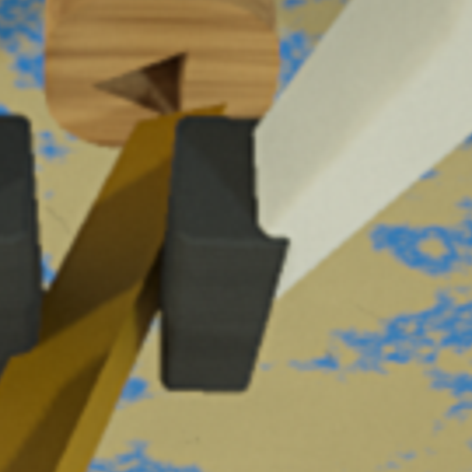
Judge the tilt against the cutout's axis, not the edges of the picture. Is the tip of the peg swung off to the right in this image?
Yes.

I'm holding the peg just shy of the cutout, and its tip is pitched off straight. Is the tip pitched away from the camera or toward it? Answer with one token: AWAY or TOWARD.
AWAY

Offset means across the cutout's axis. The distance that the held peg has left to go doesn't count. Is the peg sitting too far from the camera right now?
Yes

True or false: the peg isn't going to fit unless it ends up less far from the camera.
True

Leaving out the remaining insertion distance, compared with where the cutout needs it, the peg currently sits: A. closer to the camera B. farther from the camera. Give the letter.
B

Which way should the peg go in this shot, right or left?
It should go left.
